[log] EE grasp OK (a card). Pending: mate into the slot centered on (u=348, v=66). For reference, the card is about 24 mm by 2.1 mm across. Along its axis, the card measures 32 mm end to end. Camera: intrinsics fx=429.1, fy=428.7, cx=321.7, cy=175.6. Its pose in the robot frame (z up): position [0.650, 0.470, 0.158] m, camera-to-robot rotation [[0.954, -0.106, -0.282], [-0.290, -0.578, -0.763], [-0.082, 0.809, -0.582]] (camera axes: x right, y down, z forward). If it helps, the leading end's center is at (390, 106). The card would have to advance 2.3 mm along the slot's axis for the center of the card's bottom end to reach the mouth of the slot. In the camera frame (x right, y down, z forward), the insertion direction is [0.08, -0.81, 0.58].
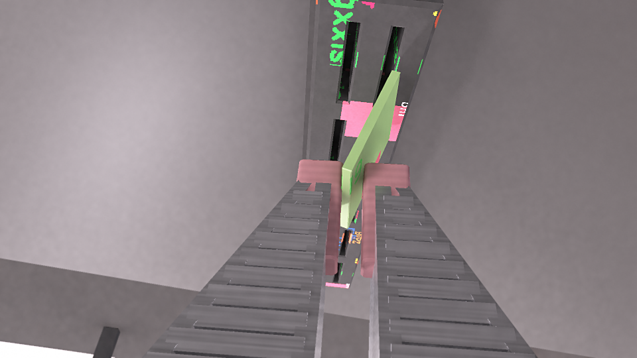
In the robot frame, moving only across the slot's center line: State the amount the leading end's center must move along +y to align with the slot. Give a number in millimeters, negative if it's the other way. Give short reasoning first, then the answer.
Move right ≈ -11.0 mm, along [0.98, -0.22, 0.00]
Move farther from the camera ≈ -11.3 mm, along [-0.22, -0.98, 0.00]
y: -11.0 × -0.22 + -11.3 × -0.98 = 13.5 mm
Final answer: +13.5
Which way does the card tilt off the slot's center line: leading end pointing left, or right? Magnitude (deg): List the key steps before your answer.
Leading end at (390, 106)
30 mm back along its center line: (348, 194)
If it were straight, that would be at (392, 203)
The difference has a component of 44.1 px left
At about 4.51 px/mm, that's 44.1 / 4.51 = 9.8 mm
Its back end leans asin(9.8 / 30) = 19° that way, so its leading end points right
Final answer: right, 19 degrees
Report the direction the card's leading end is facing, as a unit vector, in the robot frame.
[0.31, -0.09, -0.95]
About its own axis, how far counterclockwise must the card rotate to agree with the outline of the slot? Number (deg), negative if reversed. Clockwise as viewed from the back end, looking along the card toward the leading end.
-5
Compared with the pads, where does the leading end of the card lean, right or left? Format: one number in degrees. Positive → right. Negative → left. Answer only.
+19
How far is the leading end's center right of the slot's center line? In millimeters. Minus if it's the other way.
+11.0
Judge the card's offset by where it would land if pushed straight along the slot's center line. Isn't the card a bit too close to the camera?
No
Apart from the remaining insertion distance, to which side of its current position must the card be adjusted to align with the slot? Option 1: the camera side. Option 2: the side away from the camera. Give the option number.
1
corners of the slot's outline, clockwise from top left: (348, 23), (360, 24), (347, 103), (338, 102)
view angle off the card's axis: 46 degrees
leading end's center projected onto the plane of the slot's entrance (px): (390, 100)
